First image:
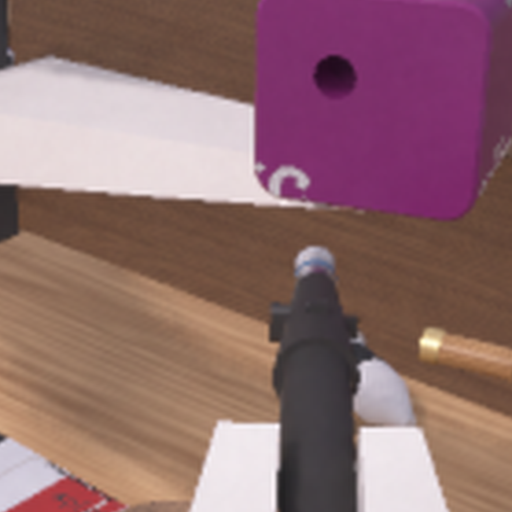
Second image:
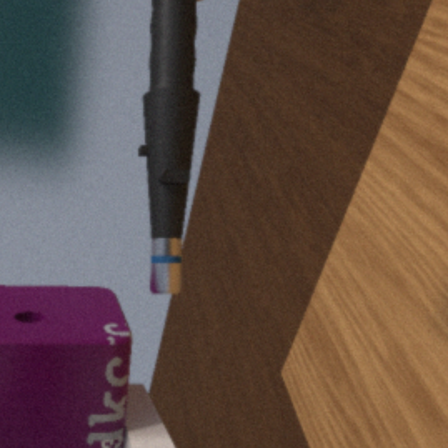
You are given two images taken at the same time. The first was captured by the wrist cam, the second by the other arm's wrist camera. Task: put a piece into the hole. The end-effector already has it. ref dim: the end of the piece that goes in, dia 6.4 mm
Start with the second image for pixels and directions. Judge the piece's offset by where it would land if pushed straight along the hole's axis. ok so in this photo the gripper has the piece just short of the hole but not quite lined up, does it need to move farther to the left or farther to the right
farther to the left
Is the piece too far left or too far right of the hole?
right
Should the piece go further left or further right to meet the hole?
left
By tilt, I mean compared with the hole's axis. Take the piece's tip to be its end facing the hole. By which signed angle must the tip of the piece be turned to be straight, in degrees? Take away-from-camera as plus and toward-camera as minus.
+17°
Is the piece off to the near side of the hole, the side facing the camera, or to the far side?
far
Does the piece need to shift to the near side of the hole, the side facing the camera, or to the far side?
near
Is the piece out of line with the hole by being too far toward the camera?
No
